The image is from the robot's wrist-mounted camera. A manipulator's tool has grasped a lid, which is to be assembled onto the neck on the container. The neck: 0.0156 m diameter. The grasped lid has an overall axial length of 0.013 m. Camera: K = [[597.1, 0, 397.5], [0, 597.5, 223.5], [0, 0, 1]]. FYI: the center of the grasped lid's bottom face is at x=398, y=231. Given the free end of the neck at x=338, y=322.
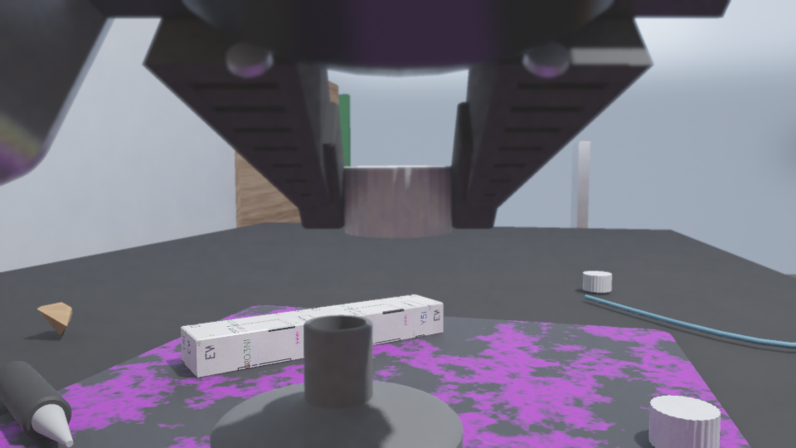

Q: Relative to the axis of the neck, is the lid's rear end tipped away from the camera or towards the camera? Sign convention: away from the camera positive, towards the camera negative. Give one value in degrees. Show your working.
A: If it were straight, the lid would be seen about 84° from end-on
It's seen about 83° from end-on
Its rear end leans 84 - 83 = 1° towards the camera, so its lower end points away from the camera
=> -1
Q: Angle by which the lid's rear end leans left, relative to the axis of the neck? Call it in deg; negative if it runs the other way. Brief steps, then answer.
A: Lower end at x=398, y=231
10 mm back along its center line: x=397, y=181
If it were straight, that would be at x=398, y=181
The difference has a component of 0.5 px left
At about 4.96 px/mm, that's 0.5 / 4.96 = 0.1 mm
Its rear end leans asin(0.1 / 10) = 1° that way, so its lower end points right
=> 1
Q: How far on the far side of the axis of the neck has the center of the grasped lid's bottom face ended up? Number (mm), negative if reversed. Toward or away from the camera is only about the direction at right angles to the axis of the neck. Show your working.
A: Lower end at x=398, y=231, neck at x=338, y=322
Gap along the axis ≈ 21.9 mm
Pushed straight on, it lands at x=398, y=337
Its miss has a component of 15.5 px towards the camera
Scale that way ≈ 1.2 px/mm
Offset = 15.5 / 1.2 = 12.9 mm
=> -12.9
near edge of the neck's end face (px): x=336, y=331
